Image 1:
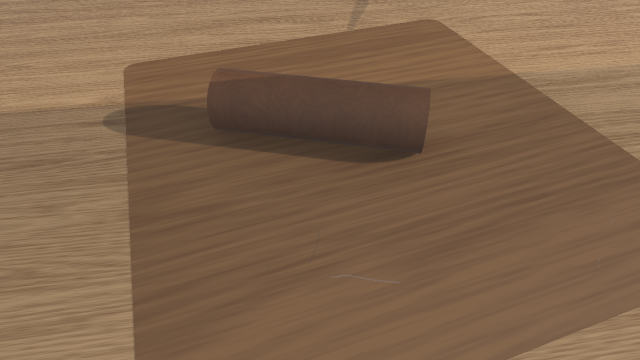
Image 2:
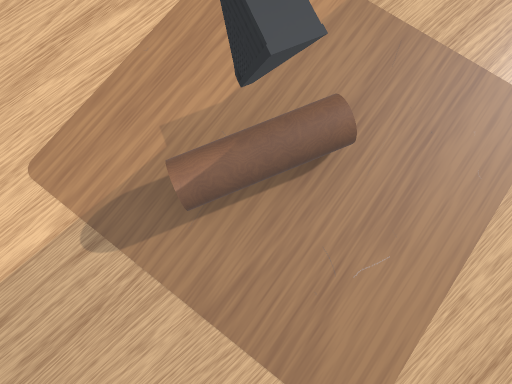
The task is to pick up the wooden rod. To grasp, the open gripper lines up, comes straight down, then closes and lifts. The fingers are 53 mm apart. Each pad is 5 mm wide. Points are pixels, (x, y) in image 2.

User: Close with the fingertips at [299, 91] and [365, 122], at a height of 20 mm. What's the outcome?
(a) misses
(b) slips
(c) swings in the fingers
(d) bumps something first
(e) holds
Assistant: b
